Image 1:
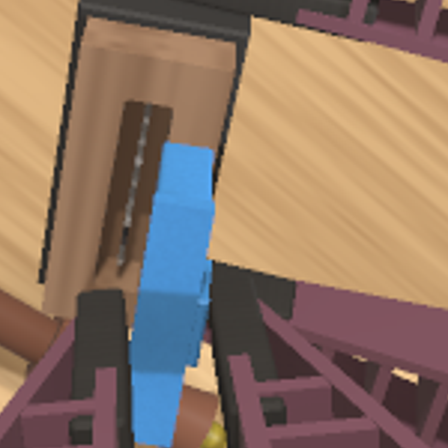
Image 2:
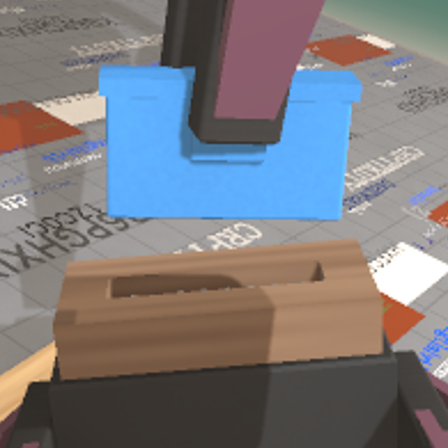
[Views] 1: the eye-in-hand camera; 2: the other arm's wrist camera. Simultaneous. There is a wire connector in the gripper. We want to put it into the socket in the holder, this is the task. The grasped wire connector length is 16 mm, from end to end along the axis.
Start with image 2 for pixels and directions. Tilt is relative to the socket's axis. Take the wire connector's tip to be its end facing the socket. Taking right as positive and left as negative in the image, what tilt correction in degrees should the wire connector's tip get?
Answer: 6°
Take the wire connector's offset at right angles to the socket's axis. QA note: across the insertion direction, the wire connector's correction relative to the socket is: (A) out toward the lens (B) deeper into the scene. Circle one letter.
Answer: B
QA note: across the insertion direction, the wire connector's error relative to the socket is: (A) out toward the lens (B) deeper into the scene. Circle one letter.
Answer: A
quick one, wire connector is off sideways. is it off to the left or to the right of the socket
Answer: to the right
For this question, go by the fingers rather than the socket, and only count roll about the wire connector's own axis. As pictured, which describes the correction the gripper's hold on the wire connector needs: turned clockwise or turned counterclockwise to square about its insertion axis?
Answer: It needs to be turned counterclockwise.
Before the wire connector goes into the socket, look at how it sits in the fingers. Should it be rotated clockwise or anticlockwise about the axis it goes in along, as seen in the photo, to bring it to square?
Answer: It should be rotated anticlockwise.
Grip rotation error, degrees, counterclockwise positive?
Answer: -13°
